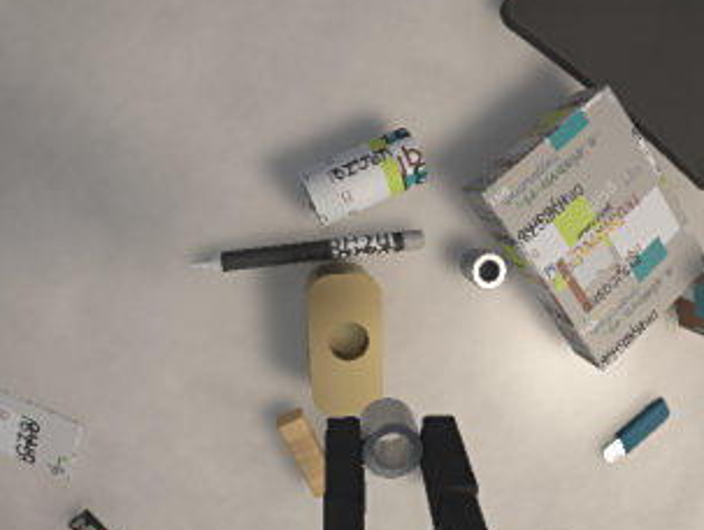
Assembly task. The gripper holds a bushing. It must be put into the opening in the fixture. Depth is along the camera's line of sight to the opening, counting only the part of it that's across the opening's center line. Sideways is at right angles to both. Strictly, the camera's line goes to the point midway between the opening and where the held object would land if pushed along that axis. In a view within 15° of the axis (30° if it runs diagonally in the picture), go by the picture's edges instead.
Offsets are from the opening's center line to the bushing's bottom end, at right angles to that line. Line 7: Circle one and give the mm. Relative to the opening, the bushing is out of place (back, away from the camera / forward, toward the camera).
Back, away from the camera, 2.2 mm

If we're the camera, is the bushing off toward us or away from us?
away from us

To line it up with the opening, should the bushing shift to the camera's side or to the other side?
the camera's side
